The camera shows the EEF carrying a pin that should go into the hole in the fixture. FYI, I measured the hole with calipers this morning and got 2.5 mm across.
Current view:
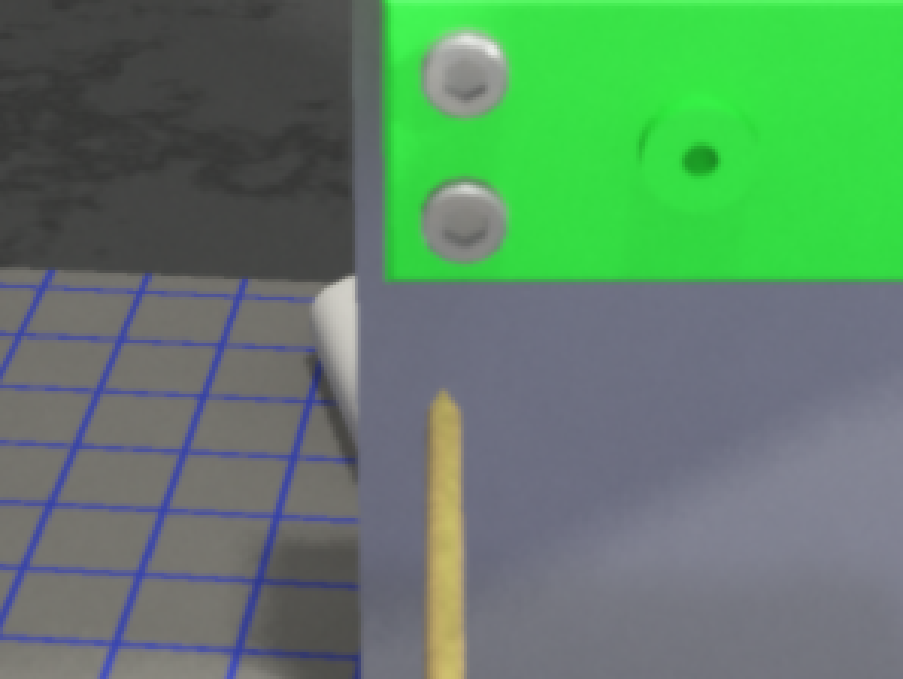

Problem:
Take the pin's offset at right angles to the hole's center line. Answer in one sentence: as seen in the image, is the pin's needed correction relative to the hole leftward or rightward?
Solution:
Its needed correction is rightward.
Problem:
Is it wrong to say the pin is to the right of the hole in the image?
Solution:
Yes
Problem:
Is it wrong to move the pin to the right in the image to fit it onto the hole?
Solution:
No
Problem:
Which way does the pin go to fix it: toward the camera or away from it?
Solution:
Toward the camera, 11 mm.
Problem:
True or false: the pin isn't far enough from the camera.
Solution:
False
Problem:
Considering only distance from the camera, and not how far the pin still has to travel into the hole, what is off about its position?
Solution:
It is too far from the camera
